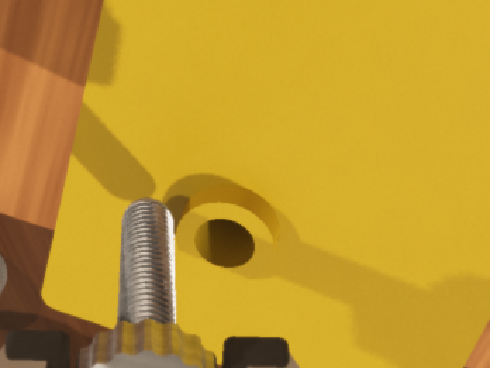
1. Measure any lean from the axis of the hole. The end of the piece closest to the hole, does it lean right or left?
It leans left.

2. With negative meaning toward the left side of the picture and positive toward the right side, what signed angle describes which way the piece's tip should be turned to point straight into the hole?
+10°

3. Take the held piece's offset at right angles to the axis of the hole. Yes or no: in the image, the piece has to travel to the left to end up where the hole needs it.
No

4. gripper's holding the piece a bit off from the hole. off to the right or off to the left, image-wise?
to the left

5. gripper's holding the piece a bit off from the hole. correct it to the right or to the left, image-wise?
to the right

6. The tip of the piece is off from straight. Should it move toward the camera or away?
toward

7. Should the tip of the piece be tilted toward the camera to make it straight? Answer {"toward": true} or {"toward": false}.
{"toward": true}
